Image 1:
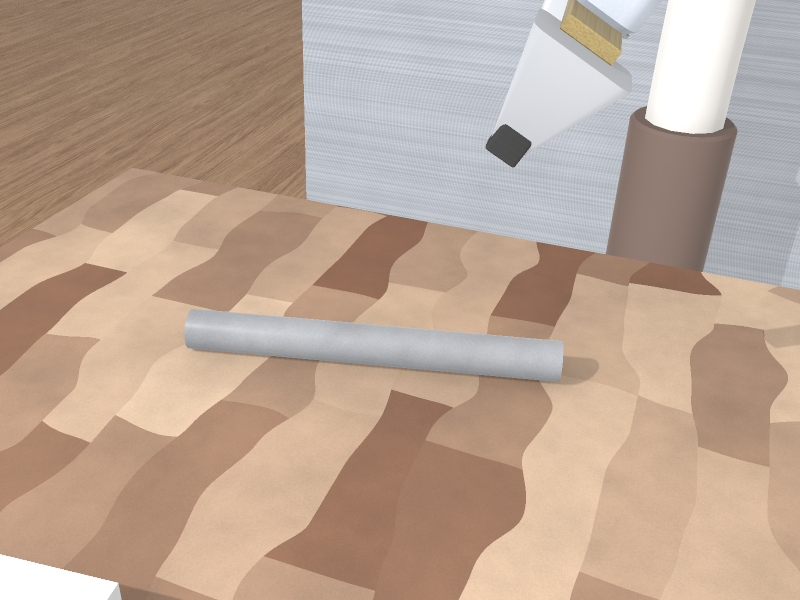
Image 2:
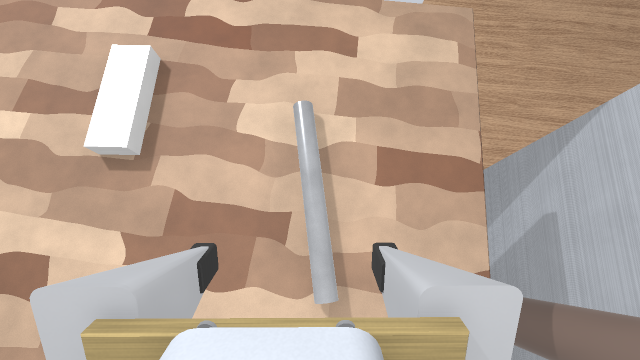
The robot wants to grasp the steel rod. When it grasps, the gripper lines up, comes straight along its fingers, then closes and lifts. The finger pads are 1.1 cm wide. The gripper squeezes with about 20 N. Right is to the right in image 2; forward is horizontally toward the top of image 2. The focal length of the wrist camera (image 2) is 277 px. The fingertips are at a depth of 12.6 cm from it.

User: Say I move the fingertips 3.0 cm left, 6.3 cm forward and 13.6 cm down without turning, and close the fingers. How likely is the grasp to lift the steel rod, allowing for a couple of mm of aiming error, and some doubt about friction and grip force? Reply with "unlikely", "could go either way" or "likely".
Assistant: unlikely

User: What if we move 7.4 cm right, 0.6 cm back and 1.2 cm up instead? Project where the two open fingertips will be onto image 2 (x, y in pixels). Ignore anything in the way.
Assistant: [388, 270] and [558, 269]

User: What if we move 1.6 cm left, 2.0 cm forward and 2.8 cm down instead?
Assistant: [211, 221] and [333, 221]

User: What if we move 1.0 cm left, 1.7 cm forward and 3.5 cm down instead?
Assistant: [223, 228] and [341, 228]

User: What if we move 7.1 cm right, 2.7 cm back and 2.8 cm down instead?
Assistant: [365, 311] and [498, 311]
